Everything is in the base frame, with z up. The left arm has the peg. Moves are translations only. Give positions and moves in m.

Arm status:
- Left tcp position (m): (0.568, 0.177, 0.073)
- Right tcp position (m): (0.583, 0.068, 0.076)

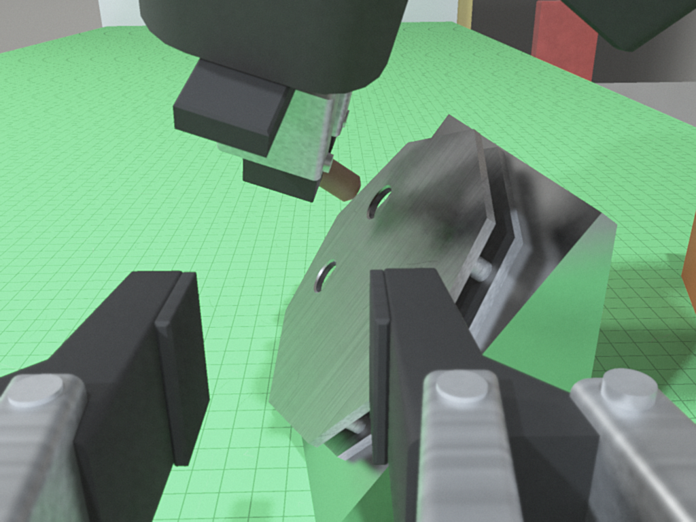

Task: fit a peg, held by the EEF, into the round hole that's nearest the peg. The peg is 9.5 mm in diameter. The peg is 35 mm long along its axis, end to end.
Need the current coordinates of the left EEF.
(0.568, 0.177, 0.073)
